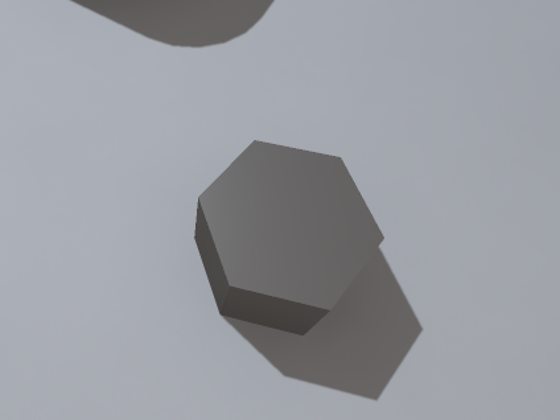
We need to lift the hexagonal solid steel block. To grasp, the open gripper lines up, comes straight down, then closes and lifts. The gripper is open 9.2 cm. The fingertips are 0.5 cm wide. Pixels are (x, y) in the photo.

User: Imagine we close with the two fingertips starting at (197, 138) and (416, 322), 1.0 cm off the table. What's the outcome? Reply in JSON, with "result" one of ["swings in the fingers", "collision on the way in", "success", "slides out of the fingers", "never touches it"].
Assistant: {"result": "success"}
